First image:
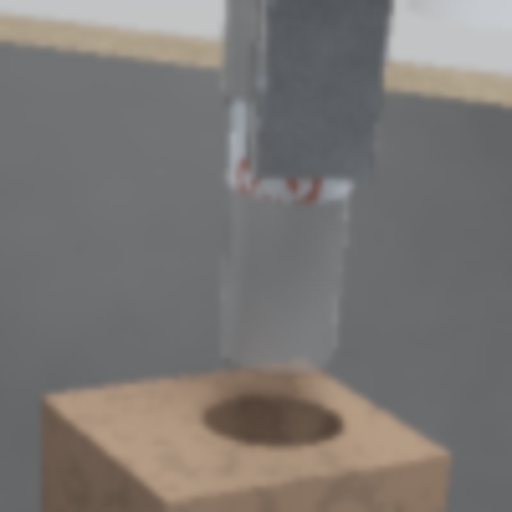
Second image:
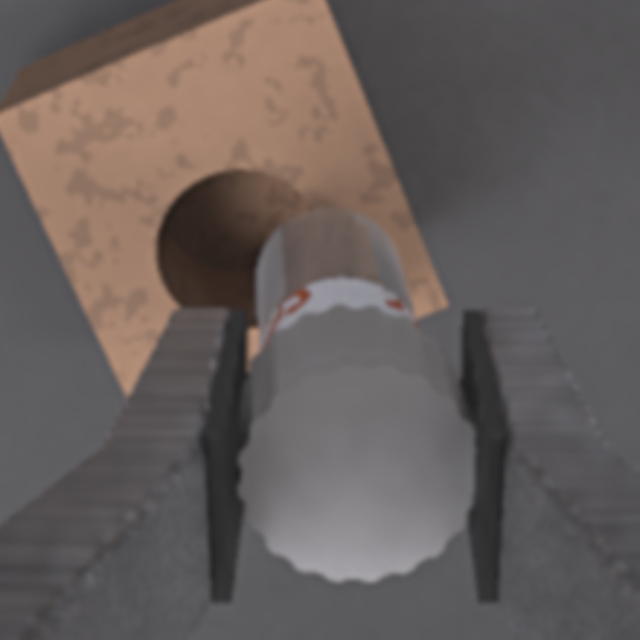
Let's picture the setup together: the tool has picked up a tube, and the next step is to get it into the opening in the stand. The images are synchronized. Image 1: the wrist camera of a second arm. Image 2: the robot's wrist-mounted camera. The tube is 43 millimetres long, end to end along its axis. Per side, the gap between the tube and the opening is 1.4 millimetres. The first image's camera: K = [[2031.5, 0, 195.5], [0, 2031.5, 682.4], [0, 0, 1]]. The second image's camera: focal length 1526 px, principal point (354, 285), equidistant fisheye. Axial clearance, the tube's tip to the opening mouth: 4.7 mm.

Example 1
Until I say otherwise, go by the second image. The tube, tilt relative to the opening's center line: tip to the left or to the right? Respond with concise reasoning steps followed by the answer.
Tip at (329, 273)
30 mm back along its center line: (348, 399)
If it were straight, that would be at (362, 393)
The difference has a component of 14.5 px to the left
At about 12.7 px/mm, that's 14.5 / 12.7 = 1.1 mm
Its back end leans asin(1.1 / 30) = 2° that way, so its tip points to the right
=> right
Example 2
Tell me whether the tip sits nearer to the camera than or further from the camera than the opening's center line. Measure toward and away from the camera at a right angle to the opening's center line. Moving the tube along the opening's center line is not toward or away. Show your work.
The second image: tip at (329, 273), opening at (239, 251)
The first image: tip at (274, 358), opening at (273, 420)
Let g be the gap along the axis, d the offset away from the second image's camera, and s the offset to the right in the second image
s ≈ 8.2 mm
In the second image it looks 3.0 mm out along the axis: 0.3 g + 0.95 d - 0.09 s = 3.0
In the first image it looks 7.4 mm out along the axis: 0.93 g + 0.11 d + 0.34 s = 7.4
Solving: g = 4.7 mm, d = 2.5 mm
=> further
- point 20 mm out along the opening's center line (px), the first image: (283, 254)
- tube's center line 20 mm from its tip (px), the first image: (288, 194)
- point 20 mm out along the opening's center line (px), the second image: (246, 320)
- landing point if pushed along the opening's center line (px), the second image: (325, 258)
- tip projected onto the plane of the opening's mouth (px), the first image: (272, 395)
